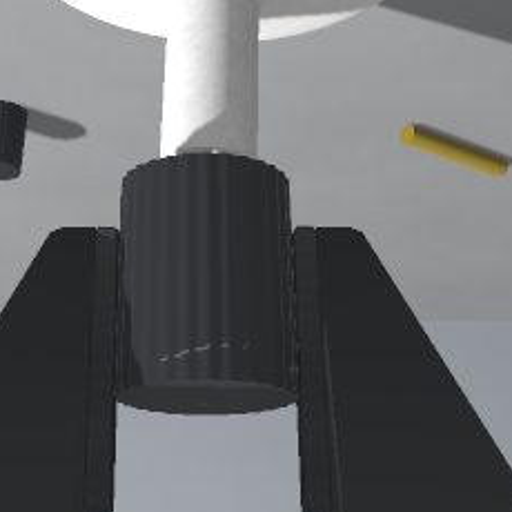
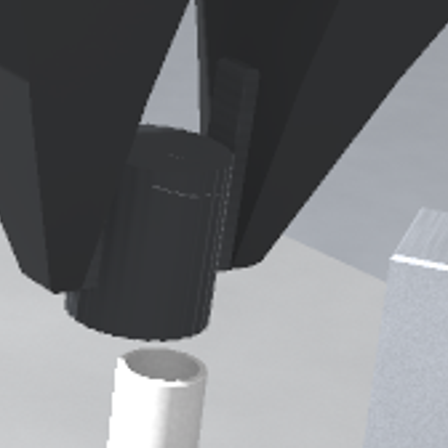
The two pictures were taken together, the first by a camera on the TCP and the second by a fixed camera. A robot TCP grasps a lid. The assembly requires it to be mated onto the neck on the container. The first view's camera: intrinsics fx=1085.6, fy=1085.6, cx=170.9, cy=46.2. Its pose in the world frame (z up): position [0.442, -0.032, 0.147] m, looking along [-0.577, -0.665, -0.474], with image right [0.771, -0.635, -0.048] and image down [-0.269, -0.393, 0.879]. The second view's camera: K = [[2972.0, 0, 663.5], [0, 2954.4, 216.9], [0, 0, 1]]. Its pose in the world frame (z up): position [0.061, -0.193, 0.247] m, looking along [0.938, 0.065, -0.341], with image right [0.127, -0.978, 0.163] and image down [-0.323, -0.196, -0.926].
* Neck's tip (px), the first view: (208, 165)
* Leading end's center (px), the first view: (205, 185)
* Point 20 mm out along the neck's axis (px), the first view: (201, 354)
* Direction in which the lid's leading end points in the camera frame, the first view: [0.01, -0.88, 0.48]
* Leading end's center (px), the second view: (136, 313)
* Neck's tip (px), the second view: (162, 365)
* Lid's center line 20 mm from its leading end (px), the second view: (160, 154)
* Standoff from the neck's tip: 4.5 mm
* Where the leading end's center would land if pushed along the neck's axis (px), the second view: (133, 347)
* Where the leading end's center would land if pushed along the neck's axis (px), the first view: (206, 144)
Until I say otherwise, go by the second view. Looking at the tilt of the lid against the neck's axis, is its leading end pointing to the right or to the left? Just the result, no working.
Left
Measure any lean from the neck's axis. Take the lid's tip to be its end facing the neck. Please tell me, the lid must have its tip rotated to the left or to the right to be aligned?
To the right.
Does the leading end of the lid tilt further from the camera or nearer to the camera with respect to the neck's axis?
Nearer
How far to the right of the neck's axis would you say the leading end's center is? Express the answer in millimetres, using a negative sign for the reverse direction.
-3.7
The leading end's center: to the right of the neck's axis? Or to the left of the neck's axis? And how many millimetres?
Left, 3.7 mm
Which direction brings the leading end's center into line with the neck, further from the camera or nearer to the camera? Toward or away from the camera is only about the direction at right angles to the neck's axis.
Nearer
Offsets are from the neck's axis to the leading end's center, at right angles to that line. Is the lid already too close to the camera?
No
